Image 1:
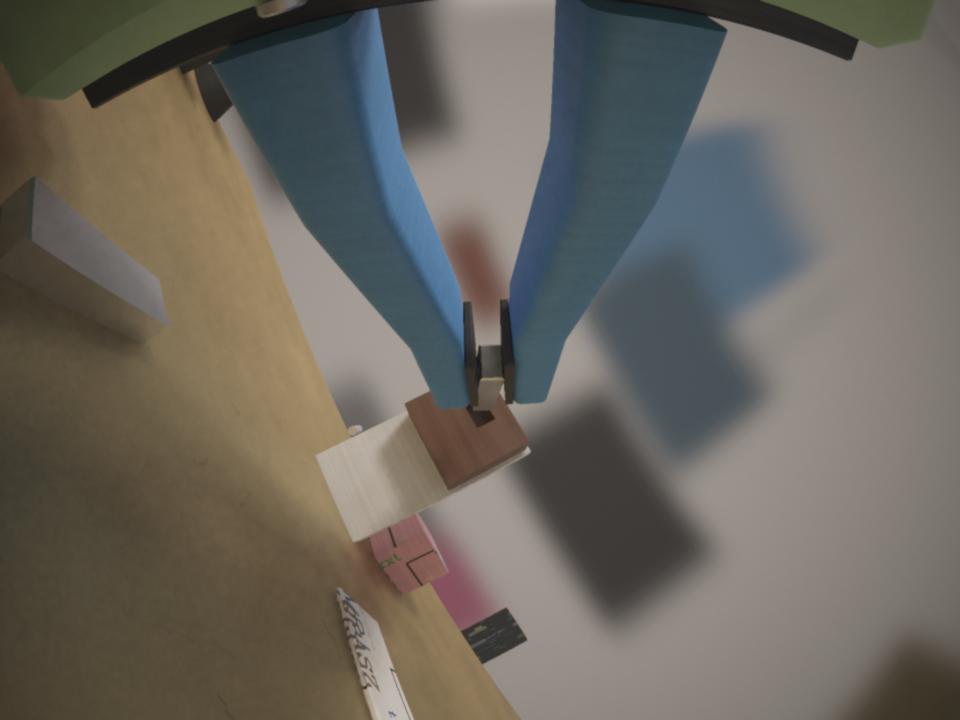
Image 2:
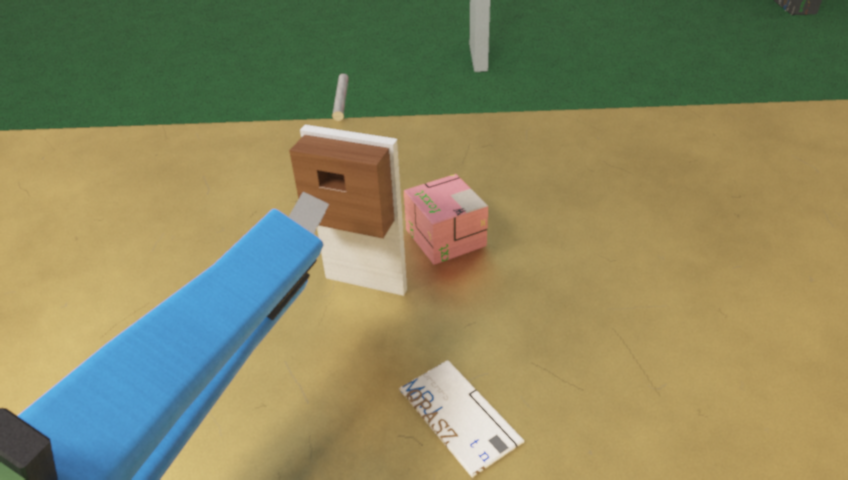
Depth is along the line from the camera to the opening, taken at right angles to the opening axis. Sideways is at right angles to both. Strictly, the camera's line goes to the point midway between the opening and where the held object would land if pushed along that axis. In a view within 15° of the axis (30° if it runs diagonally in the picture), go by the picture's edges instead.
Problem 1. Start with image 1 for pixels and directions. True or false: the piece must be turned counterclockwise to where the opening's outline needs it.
True
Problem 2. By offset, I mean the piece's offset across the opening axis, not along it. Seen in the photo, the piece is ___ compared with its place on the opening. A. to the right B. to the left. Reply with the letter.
A
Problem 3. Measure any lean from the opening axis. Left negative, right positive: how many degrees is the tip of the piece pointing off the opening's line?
-3°
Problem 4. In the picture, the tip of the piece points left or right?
left
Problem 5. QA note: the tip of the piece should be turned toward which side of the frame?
Right
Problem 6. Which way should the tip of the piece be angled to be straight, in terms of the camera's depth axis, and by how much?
Toward the camera, 7°
